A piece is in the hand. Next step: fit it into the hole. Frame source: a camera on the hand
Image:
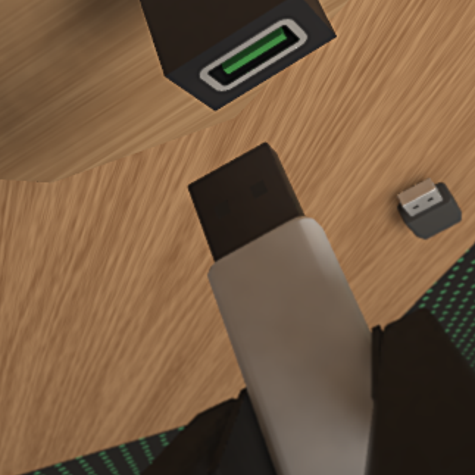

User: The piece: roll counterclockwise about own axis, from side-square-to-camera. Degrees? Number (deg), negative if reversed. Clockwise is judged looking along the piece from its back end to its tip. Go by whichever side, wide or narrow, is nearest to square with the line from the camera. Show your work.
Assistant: Across its tip, its midline runs from (192, 190) to (271, 146)
Square to the camera, that would run from (189, 186) to (273, 150)
So it's rolled about 12° counterclockwise
Answer: 12
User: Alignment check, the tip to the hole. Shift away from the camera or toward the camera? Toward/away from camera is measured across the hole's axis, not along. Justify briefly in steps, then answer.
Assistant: Tip at (232, 168), hole at (253, 56)
Gap along the axis ≈ 11.6 mm
Pushed straight in, it lands at (207, 99)
Its miss has a component of 23.6 px away from the camera
Scale that way ≈ 4.01 px/mm
Offset = 23.6 / 4.01 = 5.9 mm
Answer: toward
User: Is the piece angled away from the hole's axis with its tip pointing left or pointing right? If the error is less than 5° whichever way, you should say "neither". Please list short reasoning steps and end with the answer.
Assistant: Tip at (232, 168)
30 mm back along its center line: (323, 392)
If it were straight, that would be at (314, 397)
The difference has a component of 10.3 px right
At about 9.15 px/mm, that's 10.3 / 9.15 = 1.1 mm
Its back end leans asin(1.1 / 30) = 2° that way, so its tip points left
Answer: neither
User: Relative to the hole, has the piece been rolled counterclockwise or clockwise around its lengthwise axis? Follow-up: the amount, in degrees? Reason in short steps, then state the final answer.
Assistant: Across its tip, its midline runs from (192, 190) to (271, 146)
Matched to the hole, that would run from (195, 192) to (269, 144)
So it's rolled about 7° clockwise
Answer: 7° clockwise
